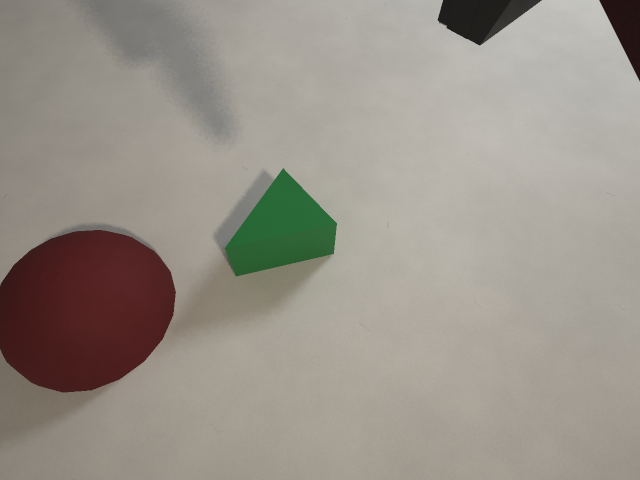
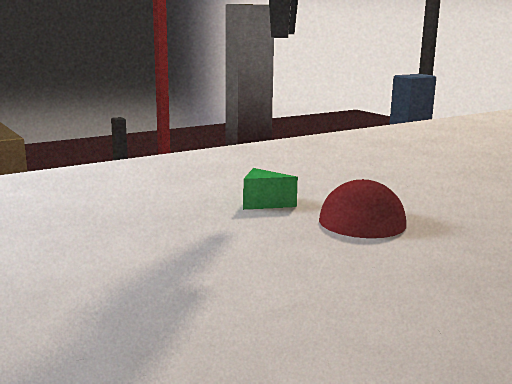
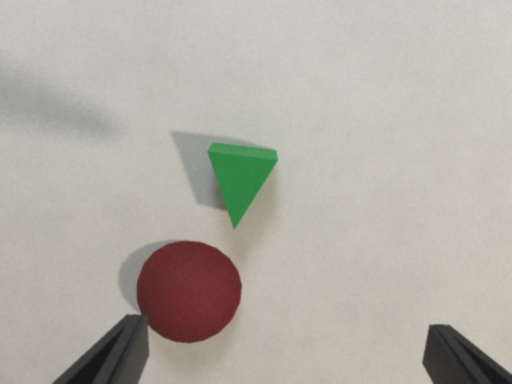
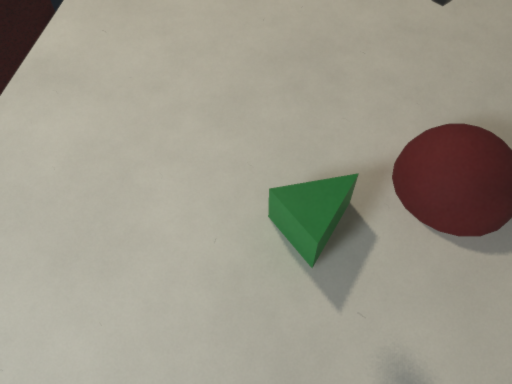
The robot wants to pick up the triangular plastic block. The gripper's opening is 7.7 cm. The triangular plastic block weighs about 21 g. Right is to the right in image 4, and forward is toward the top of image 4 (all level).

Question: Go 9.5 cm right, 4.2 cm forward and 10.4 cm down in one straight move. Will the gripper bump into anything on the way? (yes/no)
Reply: no
